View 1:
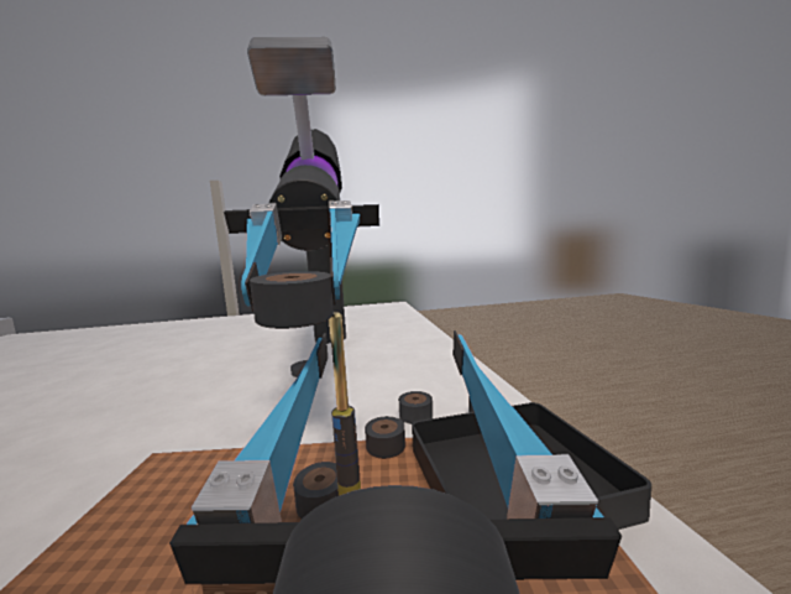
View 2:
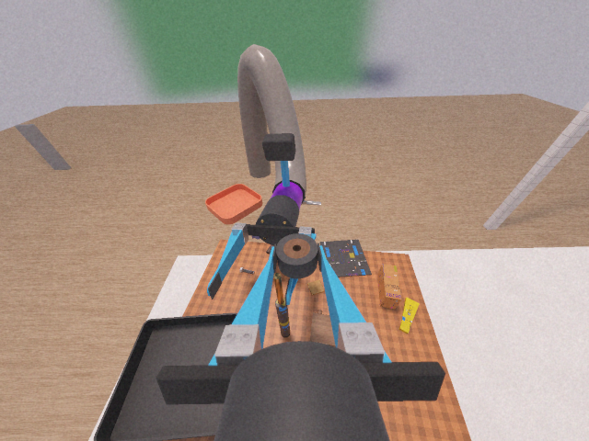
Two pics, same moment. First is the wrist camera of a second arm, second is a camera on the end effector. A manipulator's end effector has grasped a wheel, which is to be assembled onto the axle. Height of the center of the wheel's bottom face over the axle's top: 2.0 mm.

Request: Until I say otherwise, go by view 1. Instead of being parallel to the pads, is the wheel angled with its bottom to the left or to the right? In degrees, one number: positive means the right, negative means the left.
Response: -2

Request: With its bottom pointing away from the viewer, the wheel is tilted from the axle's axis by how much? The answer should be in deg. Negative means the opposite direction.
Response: 4

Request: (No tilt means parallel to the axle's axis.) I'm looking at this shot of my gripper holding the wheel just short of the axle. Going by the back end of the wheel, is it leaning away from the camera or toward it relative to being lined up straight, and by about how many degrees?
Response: Toward the camera, 4°

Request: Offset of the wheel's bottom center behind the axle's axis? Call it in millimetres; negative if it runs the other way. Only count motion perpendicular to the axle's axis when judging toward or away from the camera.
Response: -11.0
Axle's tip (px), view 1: (335, 313)
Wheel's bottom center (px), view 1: (295, 317)
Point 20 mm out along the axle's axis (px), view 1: (332, 278)
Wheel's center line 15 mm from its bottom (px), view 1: (292, 289)
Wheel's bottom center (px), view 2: (297, 262)
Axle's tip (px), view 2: (277, 275)
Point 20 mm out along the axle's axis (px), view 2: (275, 263)
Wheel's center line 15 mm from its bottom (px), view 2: (297, 252)
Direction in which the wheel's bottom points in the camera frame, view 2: [0.05, 0.77, 0.64]
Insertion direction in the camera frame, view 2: [0.02, 0.72, 0.69]
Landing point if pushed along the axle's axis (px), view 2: (297, 263)
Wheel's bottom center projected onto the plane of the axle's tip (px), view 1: (295, 321)

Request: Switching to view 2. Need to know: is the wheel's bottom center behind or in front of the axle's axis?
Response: Behind

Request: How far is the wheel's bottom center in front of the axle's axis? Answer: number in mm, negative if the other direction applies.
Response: -11.0
